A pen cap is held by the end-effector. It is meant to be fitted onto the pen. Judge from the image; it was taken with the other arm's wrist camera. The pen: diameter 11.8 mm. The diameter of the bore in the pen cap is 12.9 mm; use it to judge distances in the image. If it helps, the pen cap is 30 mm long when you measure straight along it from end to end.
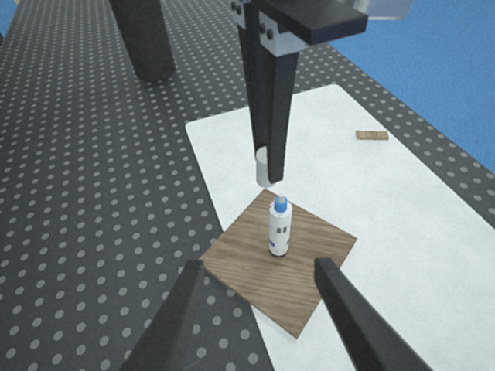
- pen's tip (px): (281, 195)
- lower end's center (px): (266, 179)
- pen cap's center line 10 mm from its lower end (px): (266, 172)
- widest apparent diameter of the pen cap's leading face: 21 px
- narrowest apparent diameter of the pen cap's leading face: 17 px
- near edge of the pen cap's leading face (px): (265, 188)
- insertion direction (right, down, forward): [0.06, 0.64, 0.77]
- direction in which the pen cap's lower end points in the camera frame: [0.02, 0.57, 0.82]
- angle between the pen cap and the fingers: 9°
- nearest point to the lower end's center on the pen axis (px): (281, 186)
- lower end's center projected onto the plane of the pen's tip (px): (266, 188)
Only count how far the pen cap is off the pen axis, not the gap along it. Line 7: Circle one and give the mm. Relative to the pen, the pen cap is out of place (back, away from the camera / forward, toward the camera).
Back, away from the camera, 6 mm
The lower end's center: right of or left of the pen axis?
left
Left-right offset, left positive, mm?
12 mm
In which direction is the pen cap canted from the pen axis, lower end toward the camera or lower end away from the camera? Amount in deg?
away, 5°
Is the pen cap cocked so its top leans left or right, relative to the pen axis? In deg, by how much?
right, 2°
